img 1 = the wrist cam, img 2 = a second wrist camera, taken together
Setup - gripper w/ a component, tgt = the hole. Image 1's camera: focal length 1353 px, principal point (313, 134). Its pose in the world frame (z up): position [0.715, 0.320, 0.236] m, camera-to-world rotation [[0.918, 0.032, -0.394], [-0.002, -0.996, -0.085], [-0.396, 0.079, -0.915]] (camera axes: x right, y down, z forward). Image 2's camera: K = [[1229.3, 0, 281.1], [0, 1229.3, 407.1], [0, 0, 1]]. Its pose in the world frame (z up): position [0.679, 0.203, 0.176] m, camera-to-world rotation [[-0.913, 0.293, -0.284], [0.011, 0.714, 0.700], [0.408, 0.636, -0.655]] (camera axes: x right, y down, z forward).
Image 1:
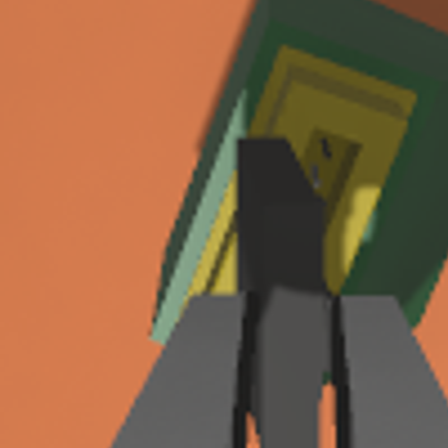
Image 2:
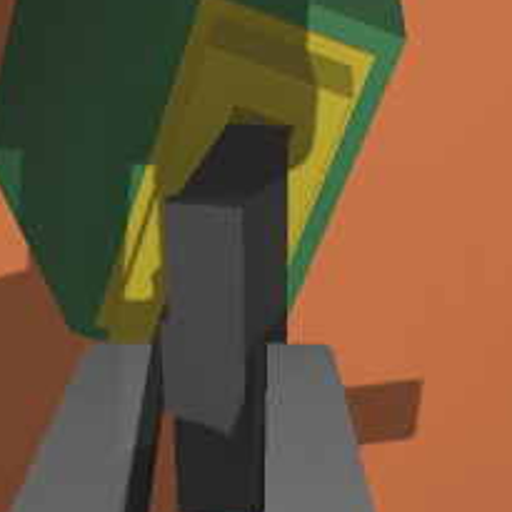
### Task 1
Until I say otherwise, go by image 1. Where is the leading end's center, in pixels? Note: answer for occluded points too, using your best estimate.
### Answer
(259, 249)
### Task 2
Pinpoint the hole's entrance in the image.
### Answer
(295, 242)
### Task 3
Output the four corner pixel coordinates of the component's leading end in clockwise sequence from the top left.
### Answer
(235, 137), (285, 134), (282, 354), (235, 358)
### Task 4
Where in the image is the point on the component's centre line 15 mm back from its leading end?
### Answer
(277, 297)
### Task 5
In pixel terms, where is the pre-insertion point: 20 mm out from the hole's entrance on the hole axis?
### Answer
(301, 297)
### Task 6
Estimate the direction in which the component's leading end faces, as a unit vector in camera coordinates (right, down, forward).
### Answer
[-0.18, -0.32, 0.93]
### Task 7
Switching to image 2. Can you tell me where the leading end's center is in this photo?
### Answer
(259, 263)
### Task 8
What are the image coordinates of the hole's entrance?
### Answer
(217, 242)
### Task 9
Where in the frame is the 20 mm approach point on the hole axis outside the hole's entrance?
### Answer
(202, 328)
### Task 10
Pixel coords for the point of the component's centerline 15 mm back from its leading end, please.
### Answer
(231, 321)
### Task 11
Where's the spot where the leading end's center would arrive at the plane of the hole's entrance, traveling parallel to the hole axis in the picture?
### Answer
(261, 246)
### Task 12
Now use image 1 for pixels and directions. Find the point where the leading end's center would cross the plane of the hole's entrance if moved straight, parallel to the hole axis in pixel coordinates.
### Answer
(259, 239)
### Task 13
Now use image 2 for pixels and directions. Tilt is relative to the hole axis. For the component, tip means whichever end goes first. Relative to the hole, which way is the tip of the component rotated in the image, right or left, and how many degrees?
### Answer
Right, 8 degrees
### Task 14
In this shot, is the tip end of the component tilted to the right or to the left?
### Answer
It's tilted to the right.
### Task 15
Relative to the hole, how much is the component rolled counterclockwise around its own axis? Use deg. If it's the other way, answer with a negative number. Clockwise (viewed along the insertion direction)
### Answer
20
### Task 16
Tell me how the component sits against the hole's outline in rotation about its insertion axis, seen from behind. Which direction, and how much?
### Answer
Counterclockwise, 20 degrees
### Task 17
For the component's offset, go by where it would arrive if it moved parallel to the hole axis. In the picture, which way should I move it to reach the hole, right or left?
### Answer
left
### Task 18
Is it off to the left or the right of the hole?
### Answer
right
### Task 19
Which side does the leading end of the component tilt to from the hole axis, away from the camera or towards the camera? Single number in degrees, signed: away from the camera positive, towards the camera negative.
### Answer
2
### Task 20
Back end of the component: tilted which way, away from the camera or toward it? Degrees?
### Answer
Toward the camera, 2°
